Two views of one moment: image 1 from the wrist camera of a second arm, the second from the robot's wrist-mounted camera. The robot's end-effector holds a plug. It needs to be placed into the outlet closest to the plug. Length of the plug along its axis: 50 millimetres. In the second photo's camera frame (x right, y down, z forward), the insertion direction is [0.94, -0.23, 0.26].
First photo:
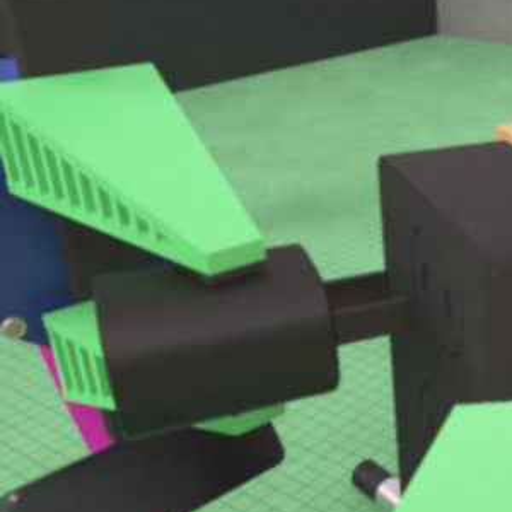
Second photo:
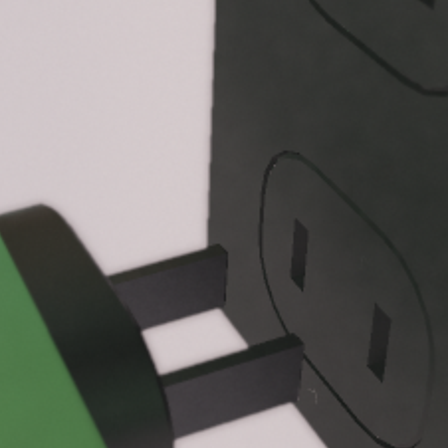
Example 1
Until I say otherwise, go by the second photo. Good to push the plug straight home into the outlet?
Yes. It's lined up and straight, so slide it straight in.
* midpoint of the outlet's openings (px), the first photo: (435, 291)
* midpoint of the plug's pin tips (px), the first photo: (399, 298)
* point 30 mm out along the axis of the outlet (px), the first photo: (275, 322)
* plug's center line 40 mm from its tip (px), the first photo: (170, 345)
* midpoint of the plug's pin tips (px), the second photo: (260, 318)
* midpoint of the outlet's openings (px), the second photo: (337, 297)
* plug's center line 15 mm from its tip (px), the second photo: (100, 366)
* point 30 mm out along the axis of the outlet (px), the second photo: (15, 395)
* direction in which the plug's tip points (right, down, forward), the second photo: [0.94, -0.22, 0.27]
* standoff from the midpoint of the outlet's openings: 7.4 mm
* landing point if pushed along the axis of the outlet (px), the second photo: (335, 295)
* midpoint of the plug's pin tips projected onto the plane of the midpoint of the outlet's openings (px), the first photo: (436, 291)
